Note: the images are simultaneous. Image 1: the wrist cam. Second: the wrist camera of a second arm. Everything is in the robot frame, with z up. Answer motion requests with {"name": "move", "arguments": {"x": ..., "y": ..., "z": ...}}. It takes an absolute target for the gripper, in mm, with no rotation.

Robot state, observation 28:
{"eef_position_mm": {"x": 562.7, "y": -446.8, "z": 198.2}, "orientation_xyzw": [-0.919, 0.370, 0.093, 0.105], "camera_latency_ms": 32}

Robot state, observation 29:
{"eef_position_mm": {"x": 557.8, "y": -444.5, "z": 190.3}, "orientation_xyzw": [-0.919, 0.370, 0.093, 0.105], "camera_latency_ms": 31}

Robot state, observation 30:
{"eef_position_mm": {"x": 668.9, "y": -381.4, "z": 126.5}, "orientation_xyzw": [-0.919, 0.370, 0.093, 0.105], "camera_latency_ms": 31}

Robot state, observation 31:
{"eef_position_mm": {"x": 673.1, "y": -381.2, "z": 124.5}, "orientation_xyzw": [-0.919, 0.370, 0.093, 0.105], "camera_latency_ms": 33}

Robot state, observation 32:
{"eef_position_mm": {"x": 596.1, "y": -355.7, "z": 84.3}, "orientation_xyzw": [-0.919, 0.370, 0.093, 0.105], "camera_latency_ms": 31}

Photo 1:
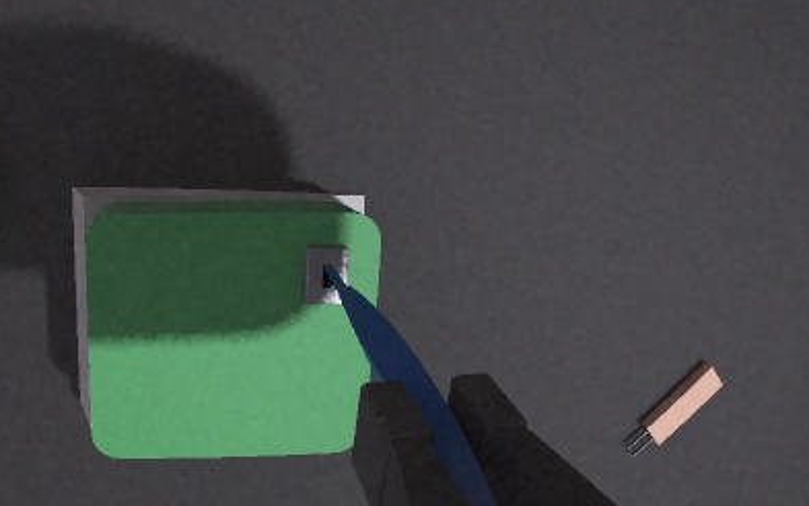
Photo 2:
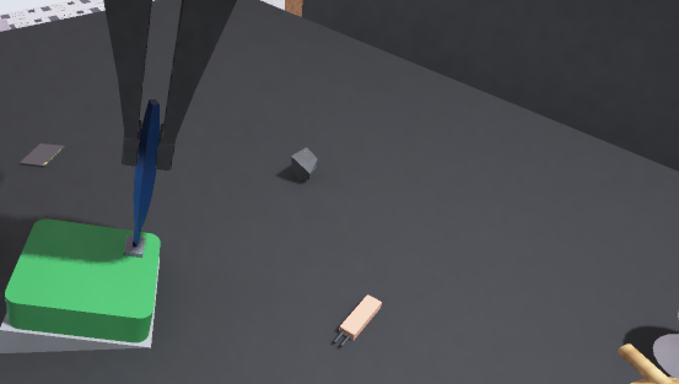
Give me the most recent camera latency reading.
31 ms
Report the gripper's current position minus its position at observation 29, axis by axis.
{"x": 38.3, "y": 88.8, "z": -106.0}
